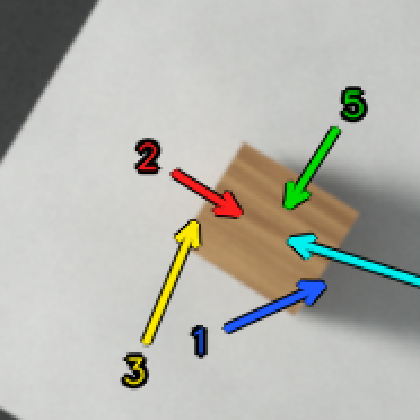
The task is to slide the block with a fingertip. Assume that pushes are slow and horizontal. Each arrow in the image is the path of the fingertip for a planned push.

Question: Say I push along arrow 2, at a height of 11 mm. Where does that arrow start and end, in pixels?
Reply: From (175, 173) to (237, 212)

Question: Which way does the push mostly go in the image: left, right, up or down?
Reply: right

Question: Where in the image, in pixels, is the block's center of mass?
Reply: (270, 231)

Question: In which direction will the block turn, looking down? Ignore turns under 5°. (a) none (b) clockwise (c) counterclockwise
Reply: a
